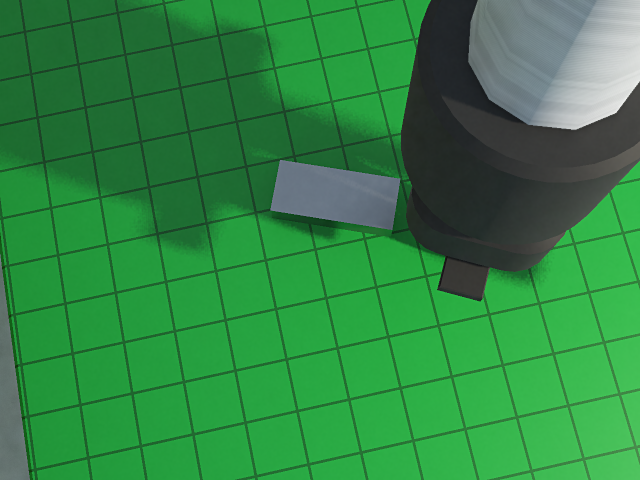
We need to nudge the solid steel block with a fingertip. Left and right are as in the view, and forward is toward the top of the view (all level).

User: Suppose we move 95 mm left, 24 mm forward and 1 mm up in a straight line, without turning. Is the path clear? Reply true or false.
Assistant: false
